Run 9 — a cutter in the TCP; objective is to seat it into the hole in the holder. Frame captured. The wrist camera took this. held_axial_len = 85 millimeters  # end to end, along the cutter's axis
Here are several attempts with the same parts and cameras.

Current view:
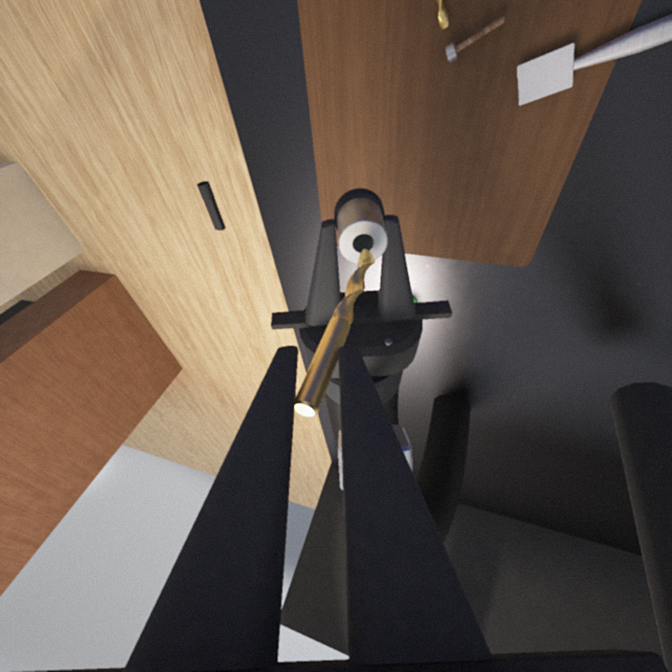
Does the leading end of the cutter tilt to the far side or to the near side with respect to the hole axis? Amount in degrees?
4 degrees to the far side

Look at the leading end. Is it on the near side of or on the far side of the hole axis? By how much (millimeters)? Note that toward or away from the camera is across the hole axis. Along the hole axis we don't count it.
5 mm to the far side

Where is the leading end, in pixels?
(368, 255)

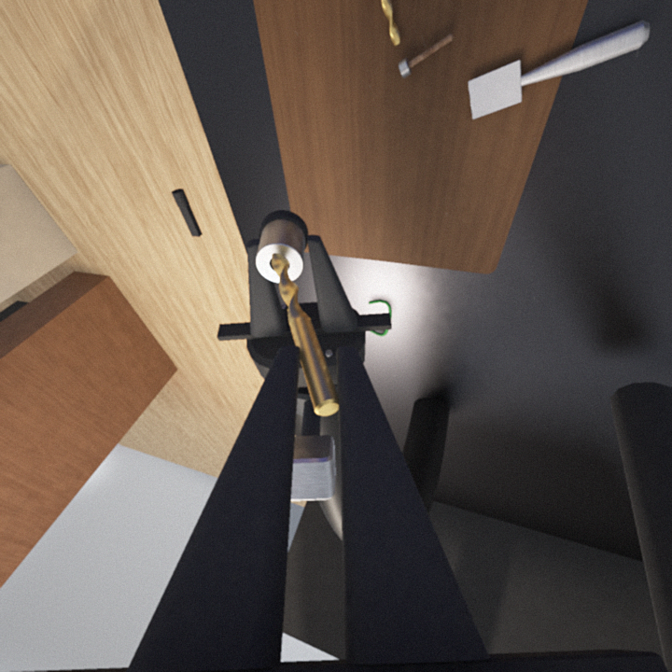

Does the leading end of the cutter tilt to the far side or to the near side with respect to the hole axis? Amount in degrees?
6 degrees to the far side

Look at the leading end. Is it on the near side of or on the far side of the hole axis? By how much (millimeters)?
5 mm to the near side

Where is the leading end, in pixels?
(279, 257)
